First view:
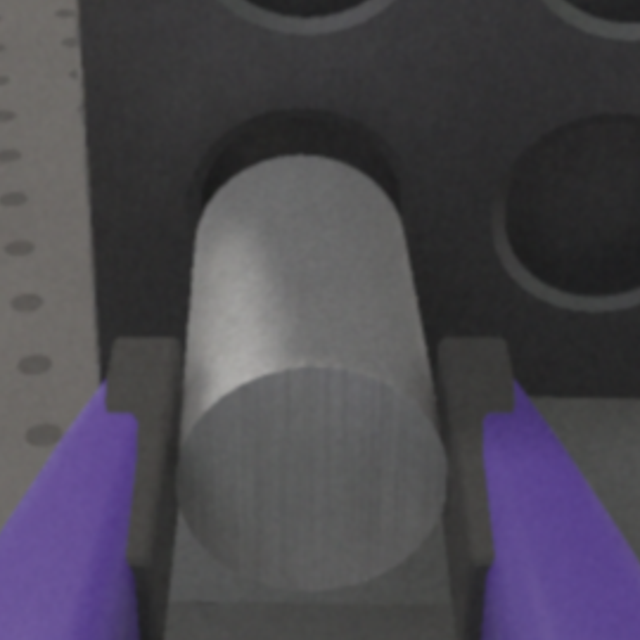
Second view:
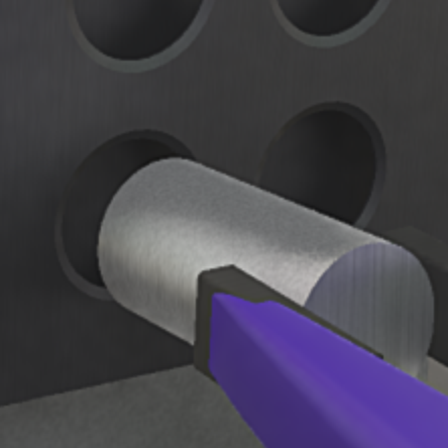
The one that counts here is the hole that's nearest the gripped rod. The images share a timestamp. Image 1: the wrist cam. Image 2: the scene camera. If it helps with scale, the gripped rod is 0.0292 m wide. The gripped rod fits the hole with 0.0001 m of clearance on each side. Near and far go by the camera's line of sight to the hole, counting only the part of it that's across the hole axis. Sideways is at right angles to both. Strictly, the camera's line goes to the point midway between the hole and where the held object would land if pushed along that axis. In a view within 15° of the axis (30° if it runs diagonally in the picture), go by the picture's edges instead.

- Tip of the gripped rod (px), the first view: (300, 251)
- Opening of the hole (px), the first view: (301, 211)
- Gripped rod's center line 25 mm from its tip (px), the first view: (304, 343)
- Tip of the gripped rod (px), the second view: (164, 236)
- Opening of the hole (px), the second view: (131, 215)
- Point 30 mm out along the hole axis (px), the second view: (226, 273)
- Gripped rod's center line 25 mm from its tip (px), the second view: (250, 277)
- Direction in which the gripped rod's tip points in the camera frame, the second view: [-0.50, -0.12, 0.86]
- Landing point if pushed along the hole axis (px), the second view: (131, 216)
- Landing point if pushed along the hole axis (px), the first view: (300, 211)
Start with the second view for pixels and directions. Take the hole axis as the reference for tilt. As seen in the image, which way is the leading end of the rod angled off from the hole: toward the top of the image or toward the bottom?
bottom
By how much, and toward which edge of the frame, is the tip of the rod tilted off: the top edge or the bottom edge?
4° toward the bottom edge
